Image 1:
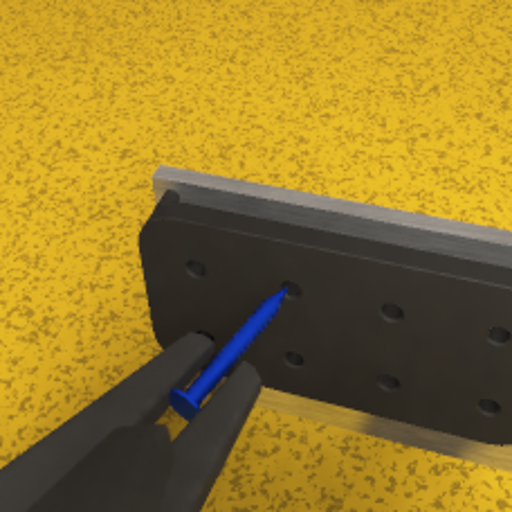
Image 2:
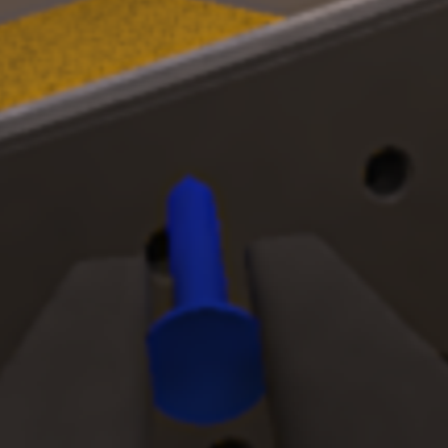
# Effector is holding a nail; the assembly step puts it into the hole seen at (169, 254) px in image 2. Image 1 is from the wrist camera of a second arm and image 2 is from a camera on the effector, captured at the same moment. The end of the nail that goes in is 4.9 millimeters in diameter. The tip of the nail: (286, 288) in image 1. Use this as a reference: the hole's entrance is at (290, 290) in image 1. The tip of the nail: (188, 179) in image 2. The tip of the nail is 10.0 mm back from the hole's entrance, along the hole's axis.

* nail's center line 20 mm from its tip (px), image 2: (195, 249)
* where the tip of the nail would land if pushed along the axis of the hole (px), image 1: (297, 264)
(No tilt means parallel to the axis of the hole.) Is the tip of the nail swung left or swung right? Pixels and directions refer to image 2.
It's swung right.
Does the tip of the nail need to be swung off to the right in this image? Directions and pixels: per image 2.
No.
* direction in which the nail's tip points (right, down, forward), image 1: [0.57, -0.56, 0.60]
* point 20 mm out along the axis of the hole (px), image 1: (267, 341)
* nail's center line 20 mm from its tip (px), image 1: (242, 339)
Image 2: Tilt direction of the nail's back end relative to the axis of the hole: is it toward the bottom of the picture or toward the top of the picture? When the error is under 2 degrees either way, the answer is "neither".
down
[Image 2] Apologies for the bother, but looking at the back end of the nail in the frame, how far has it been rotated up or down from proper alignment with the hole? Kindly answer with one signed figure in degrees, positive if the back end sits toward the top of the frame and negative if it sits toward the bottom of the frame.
-9°
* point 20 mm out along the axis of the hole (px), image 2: (219, 300)
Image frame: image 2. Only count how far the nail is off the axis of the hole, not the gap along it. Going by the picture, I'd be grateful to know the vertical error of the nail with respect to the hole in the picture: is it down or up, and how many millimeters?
Up, 11.3 mm
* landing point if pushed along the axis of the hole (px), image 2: (165, 163)
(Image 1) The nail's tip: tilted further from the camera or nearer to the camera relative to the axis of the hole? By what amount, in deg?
nearer, 10 degrees
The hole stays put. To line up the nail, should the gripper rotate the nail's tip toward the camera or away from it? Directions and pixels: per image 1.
Rotate the tip 10° away from the camera.
